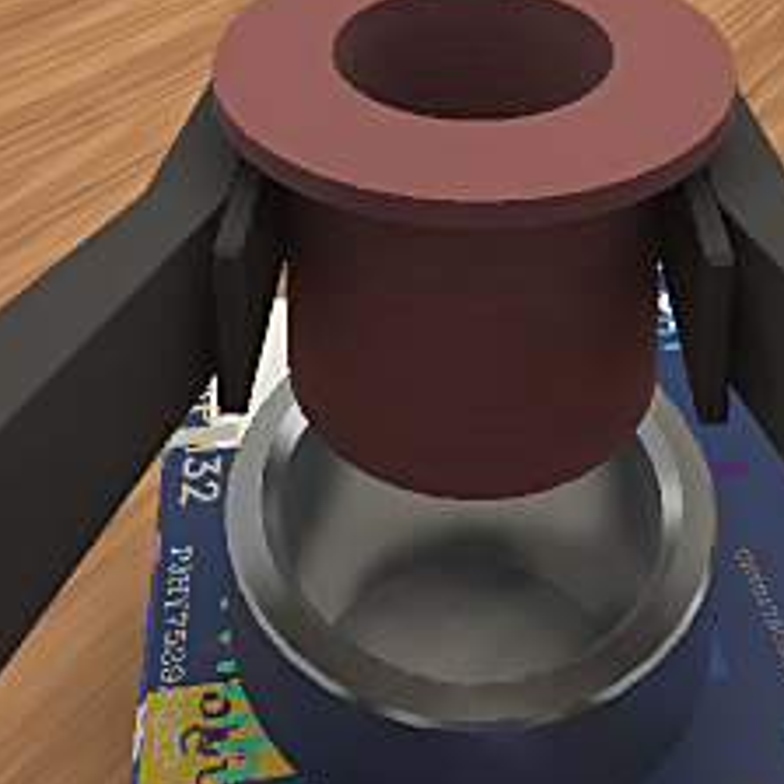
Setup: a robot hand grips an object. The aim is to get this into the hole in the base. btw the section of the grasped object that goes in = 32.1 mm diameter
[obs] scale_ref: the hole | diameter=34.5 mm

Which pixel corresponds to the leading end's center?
(471, 343)
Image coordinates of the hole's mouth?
(470, 472)
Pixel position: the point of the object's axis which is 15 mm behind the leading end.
(472, 185)
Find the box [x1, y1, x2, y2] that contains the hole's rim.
[279, 335, 663, 663]
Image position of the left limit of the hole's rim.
(281, 468)
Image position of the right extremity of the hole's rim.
(661, 476)
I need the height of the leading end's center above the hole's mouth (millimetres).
13.8
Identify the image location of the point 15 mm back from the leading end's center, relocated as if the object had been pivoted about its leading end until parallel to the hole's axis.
(472, 184)
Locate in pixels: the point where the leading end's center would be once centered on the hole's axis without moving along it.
(470, 333)
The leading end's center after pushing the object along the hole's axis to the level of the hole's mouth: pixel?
(471, 483)
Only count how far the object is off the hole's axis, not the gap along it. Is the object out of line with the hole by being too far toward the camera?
Yes
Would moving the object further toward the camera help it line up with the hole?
No
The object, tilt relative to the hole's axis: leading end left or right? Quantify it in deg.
0.0°
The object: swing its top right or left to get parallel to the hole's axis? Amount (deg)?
0.0°
